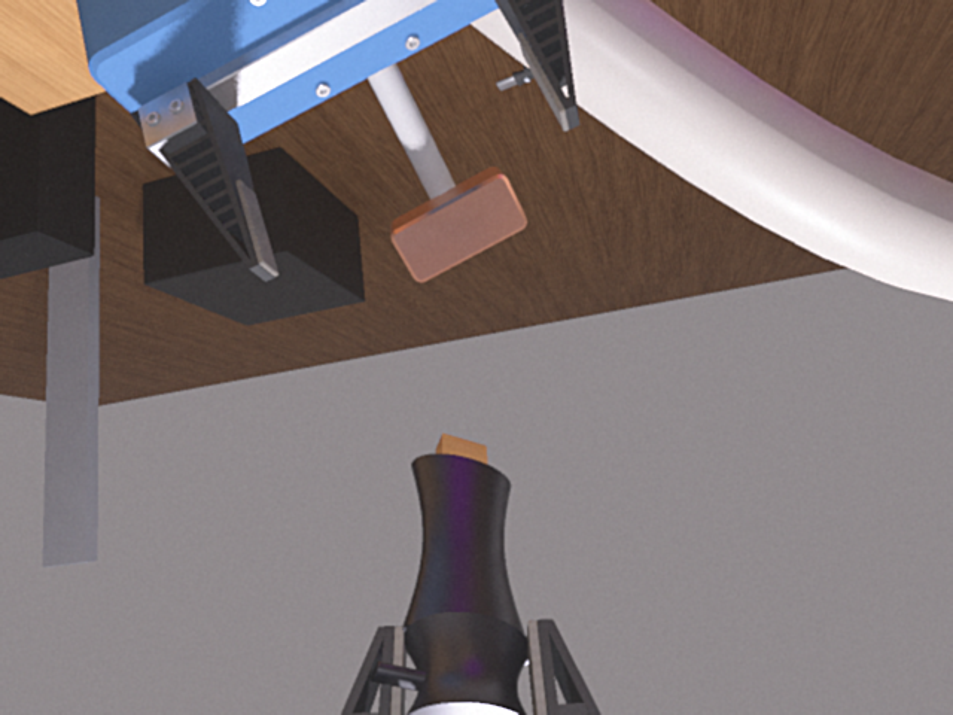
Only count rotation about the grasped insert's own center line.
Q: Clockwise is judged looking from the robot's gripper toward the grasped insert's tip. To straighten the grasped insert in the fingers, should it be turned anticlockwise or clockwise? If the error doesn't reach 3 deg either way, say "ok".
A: anticlockwise
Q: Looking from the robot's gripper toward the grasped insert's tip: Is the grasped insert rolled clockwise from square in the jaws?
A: yes
